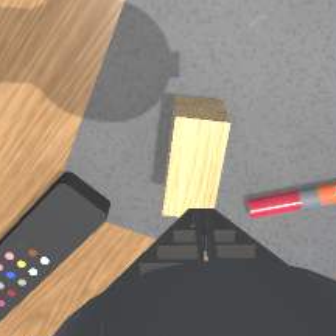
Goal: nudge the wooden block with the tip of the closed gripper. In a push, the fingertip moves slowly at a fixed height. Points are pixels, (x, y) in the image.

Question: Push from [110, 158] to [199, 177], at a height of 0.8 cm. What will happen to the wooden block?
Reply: It slides, and turns counterclockwise by about 55° (seen from above).
